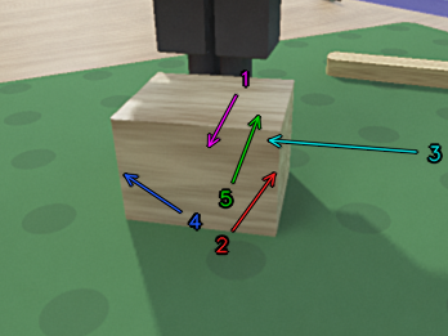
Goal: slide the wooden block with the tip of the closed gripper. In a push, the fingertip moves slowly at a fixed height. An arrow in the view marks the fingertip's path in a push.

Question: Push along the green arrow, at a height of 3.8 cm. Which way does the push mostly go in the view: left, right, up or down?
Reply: up

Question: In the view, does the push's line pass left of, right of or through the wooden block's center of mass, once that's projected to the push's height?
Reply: Right of it

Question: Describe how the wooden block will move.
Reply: It slides, and turns counterclockwise by about 30° (seen from above).
